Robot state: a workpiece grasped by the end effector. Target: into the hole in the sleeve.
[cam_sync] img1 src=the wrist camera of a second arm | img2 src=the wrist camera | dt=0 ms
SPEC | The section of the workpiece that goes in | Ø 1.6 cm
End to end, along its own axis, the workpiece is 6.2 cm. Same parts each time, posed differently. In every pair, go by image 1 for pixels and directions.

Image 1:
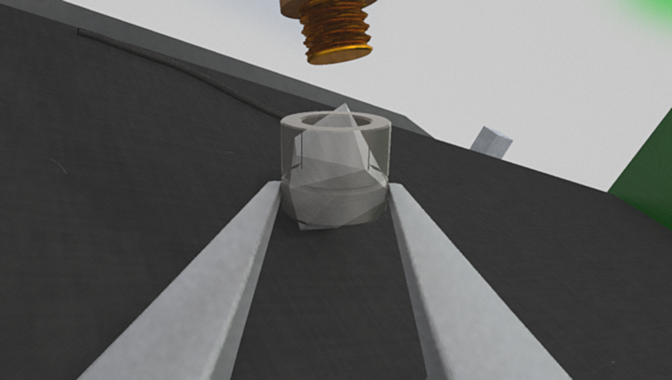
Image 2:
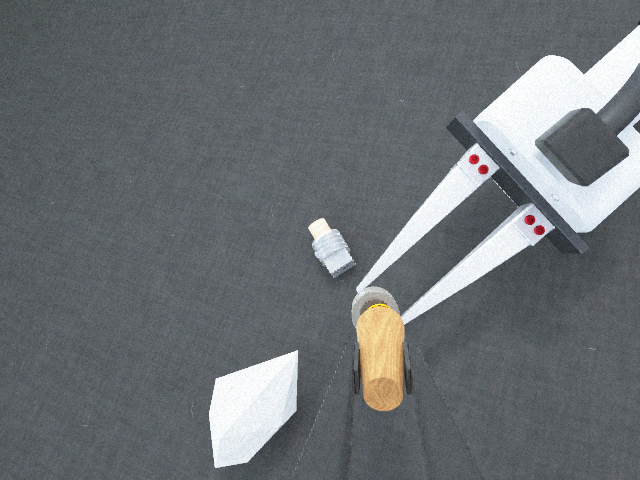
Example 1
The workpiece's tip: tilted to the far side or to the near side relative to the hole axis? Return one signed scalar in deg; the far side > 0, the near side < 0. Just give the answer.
-13
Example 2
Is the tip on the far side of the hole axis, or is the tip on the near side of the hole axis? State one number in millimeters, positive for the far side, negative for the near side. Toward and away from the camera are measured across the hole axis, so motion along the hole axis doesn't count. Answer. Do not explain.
-2.5
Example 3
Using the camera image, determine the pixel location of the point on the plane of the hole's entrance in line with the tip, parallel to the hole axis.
(338, 121)
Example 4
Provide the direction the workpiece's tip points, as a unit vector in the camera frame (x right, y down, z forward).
[0.17, 0.98, 0.10]

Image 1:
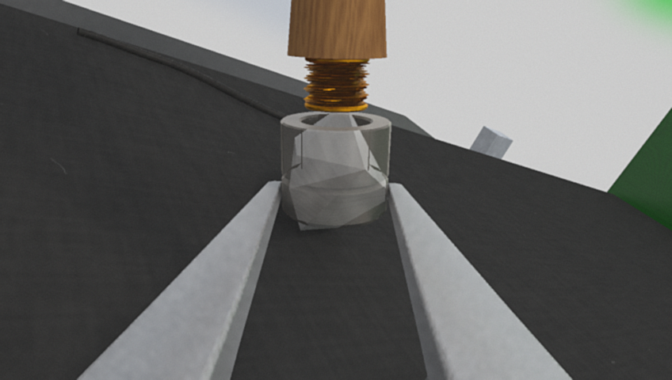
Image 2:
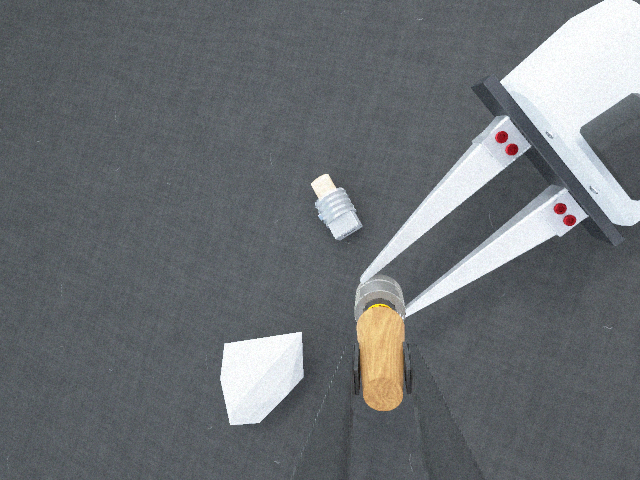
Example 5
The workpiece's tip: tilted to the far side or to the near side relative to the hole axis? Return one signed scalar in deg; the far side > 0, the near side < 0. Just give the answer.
0
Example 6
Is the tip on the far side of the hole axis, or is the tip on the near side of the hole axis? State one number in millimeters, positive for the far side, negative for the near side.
0.0
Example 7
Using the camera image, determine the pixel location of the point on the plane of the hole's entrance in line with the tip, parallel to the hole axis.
(335, 120)
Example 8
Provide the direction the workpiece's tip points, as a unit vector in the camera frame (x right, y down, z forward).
[-0.02, 0.95, 0.32]

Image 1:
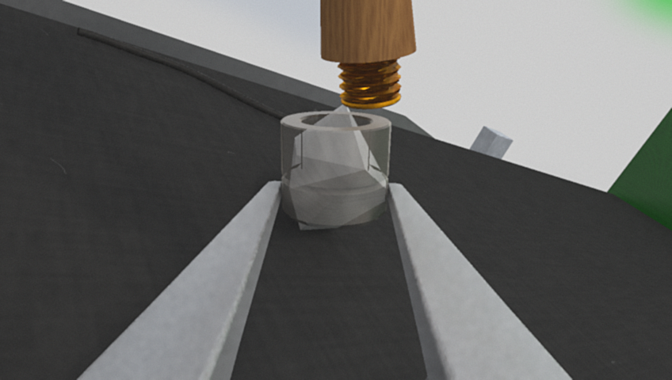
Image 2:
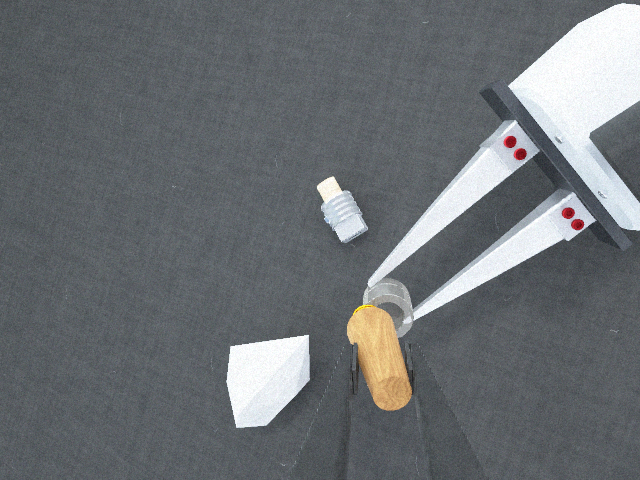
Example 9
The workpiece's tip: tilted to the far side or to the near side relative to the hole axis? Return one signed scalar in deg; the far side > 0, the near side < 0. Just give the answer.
8
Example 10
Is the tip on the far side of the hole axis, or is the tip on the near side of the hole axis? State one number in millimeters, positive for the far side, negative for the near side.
7.4
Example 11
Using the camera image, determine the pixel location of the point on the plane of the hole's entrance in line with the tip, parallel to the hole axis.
(370, 115)
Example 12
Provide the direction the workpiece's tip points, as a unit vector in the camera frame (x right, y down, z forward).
[0.09, 0.90, 0.44]

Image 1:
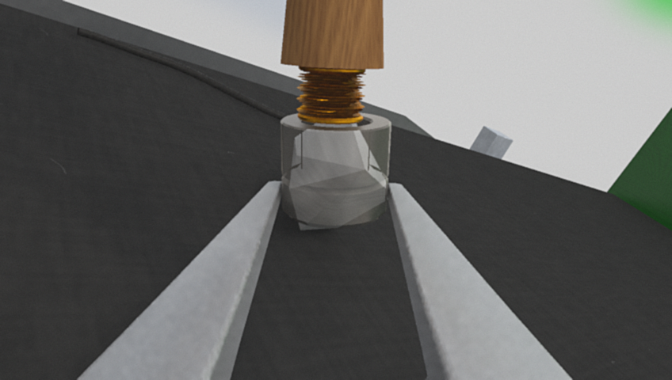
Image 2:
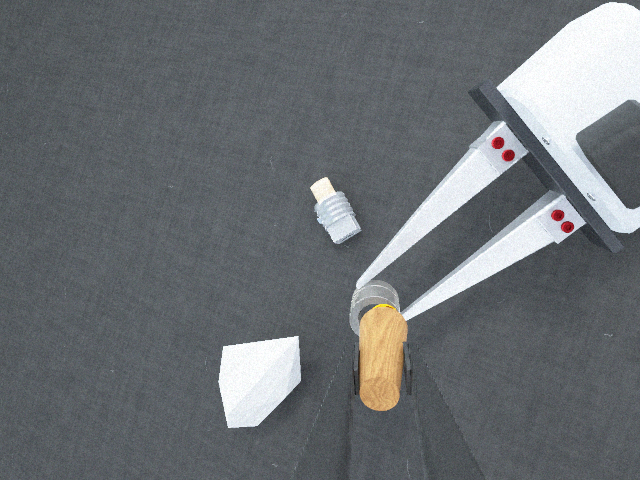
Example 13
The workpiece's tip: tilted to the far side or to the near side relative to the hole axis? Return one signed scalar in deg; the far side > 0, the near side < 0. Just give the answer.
-2
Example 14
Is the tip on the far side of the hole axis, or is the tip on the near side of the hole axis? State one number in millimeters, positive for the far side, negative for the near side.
-5.2
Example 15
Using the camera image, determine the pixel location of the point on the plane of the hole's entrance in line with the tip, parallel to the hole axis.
(330, 123)
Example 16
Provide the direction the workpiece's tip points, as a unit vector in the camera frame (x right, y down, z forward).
[-0.04, 0.96, 0.29]

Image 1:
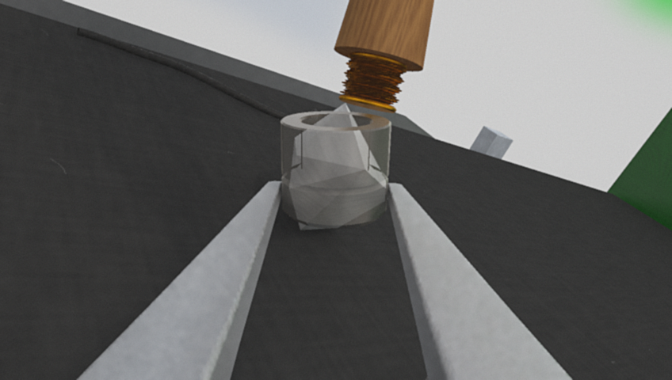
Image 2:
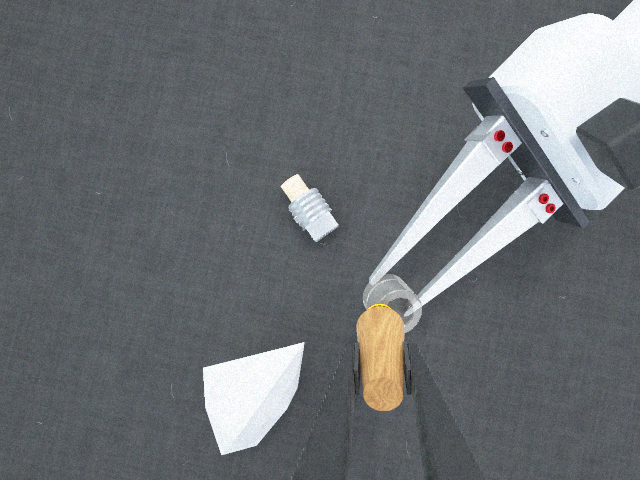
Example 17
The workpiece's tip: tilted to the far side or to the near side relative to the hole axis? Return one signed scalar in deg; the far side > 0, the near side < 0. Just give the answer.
-12
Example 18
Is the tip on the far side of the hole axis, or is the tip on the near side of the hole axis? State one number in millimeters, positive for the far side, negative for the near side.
8.1
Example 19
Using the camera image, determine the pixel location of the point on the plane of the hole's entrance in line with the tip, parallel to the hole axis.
(366, 115)
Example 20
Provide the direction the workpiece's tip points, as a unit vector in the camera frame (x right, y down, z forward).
[-0.23, 0.97, 0.12]
